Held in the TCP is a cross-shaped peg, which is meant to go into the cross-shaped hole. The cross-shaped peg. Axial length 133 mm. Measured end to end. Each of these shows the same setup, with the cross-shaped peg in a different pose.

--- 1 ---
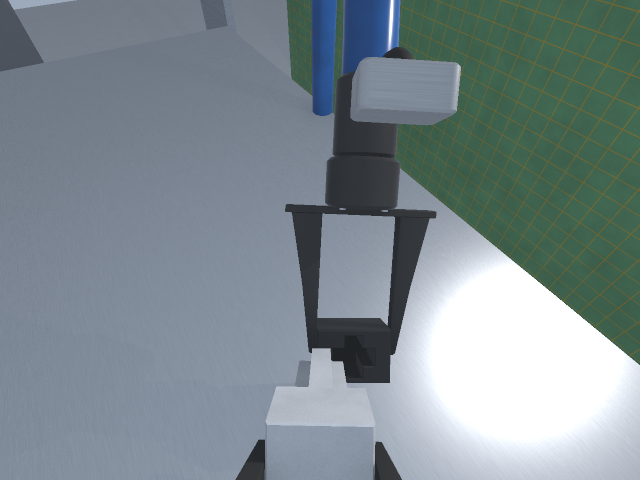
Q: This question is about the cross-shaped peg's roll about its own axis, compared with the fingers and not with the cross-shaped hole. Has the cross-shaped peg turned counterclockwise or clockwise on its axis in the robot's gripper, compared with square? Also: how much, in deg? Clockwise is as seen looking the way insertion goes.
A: 0°

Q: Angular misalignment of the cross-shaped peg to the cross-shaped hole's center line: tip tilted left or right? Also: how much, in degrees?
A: Right, 3°

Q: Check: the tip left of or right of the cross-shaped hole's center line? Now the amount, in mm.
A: Left, 29.6 mm

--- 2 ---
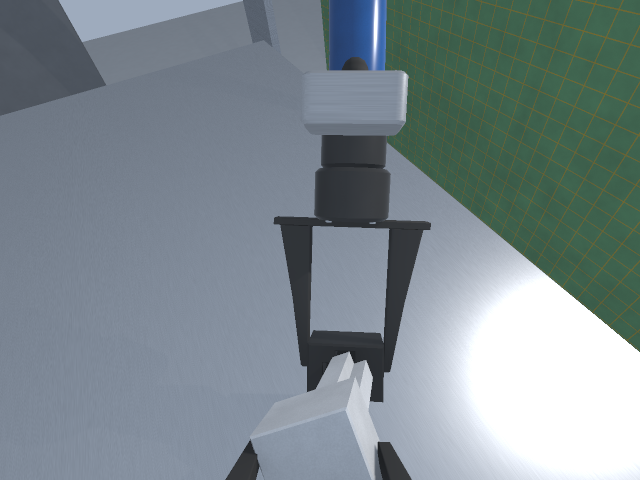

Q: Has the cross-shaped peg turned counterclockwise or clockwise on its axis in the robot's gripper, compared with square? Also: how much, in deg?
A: Counterclockwise, 22°

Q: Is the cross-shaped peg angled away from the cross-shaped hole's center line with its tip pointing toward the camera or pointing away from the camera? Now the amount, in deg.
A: Away, 1°

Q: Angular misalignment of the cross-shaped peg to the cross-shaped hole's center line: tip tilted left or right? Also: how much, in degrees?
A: Right, 6°

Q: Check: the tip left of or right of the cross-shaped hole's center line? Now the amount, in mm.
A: Right, 3.5 mm

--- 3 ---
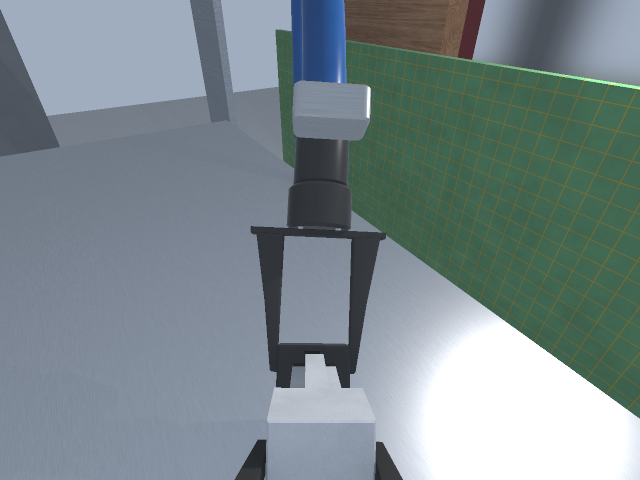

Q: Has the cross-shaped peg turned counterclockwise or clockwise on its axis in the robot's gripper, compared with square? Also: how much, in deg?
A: 0°

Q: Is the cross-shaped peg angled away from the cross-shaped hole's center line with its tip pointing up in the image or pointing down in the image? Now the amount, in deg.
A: Up, 12°

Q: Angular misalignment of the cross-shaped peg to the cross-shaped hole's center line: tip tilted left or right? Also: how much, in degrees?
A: 0°

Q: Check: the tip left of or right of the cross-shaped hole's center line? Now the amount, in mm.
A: Right, 0.1 mm

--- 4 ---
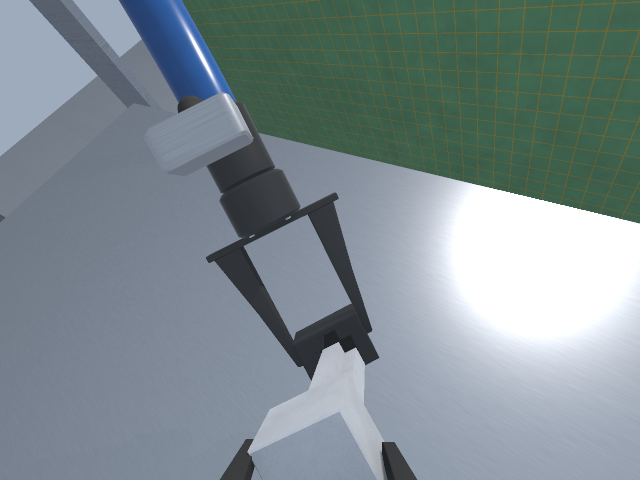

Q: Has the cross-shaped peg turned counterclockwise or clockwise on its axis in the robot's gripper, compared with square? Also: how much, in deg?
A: Counterclockwise, 30°

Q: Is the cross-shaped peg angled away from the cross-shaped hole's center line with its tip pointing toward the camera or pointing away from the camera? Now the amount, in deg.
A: Toward, 1°

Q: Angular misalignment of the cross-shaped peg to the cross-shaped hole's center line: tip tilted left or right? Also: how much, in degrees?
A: Right, 8°

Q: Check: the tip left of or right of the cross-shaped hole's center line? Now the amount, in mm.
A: Right, 3.0 mm

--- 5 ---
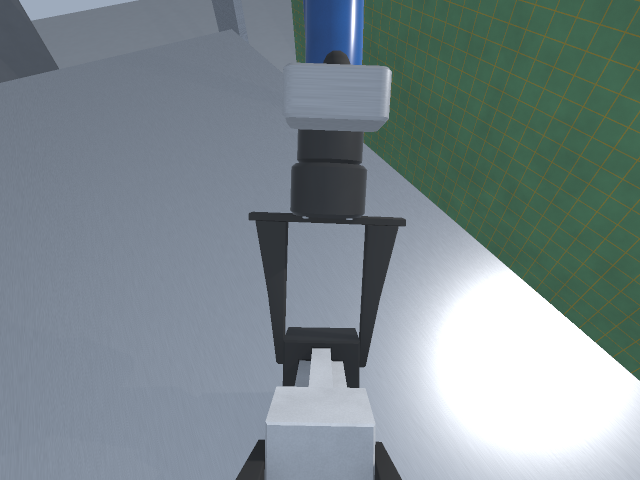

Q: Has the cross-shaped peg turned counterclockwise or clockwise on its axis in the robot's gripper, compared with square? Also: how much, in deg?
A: 0°

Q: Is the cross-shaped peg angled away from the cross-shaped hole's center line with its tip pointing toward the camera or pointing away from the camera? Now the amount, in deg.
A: 0°

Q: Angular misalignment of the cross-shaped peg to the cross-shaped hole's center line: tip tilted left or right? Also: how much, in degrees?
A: 0°

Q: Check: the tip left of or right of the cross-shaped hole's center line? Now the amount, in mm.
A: 0.0 mm

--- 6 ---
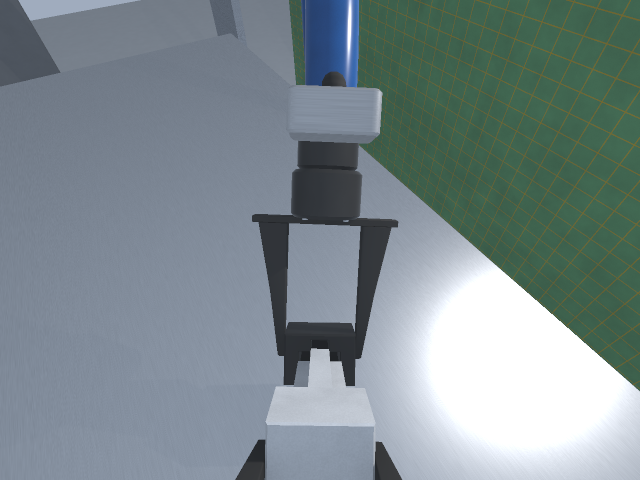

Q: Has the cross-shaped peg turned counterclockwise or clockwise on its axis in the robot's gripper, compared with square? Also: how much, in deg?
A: 0°

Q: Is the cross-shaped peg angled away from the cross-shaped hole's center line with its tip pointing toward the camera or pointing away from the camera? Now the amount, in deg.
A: 0°

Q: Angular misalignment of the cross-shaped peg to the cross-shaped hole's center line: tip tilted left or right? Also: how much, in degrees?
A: 0°

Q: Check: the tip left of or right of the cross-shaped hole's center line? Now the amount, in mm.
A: Right, 0.2 mm
